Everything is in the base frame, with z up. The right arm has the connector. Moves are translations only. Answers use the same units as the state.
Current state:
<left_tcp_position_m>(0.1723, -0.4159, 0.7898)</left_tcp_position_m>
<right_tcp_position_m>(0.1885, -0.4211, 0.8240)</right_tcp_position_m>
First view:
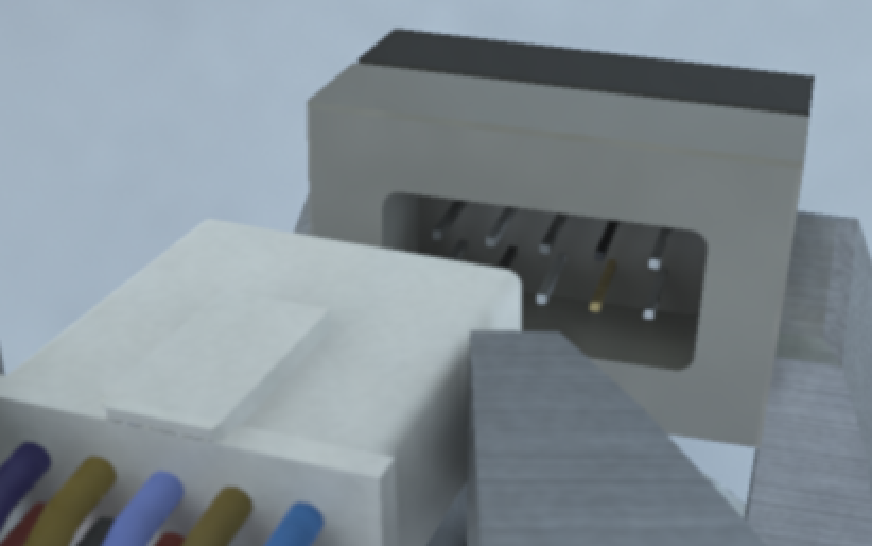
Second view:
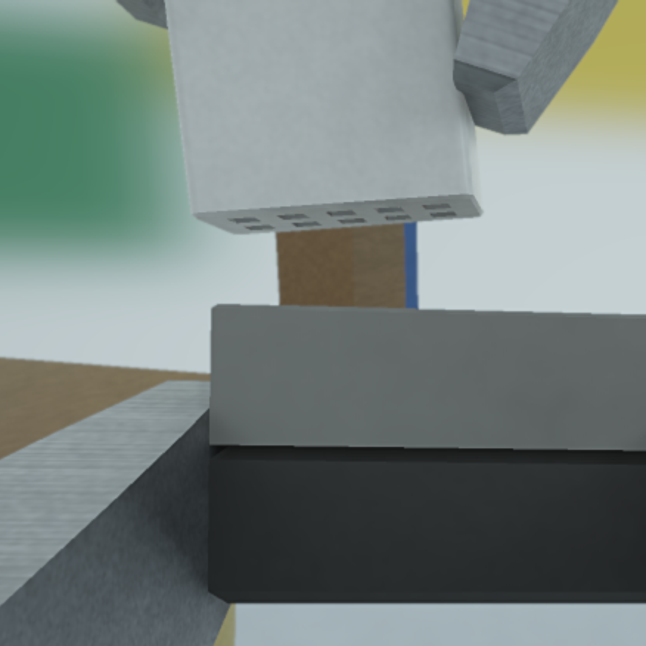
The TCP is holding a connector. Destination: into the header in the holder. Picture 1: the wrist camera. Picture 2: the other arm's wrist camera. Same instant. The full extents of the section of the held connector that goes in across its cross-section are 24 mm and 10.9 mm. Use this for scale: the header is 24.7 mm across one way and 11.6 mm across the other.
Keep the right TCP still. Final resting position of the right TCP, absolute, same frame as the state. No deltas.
(0.1885, -0.4211, 0.8240)
